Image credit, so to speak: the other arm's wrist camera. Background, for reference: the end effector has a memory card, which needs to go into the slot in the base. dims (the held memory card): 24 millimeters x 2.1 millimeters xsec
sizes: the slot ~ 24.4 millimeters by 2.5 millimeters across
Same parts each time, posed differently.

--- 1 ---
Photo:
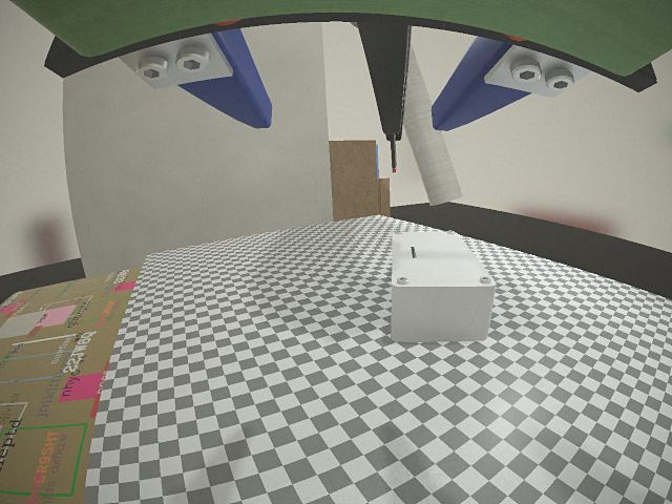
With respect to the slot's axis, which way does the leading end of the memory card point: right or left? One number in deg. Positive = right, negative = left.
+1

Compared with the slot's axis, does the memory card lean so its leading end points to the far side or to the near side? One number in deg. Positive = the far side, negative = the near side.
+8
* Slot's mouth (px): [413, 252]

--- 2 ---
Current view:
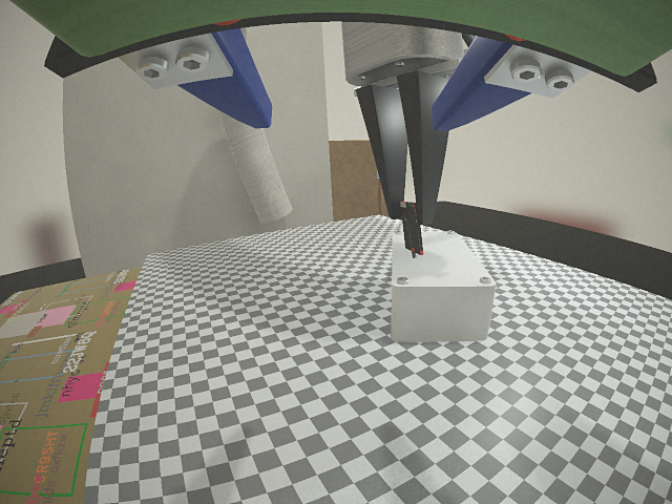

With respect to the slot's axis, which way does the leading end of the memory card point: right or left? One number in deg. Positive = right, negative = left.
+7

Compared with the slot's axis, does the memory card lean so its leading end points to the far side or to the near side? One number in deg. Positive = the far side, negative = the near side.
-2
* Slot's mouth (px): [413, 252]
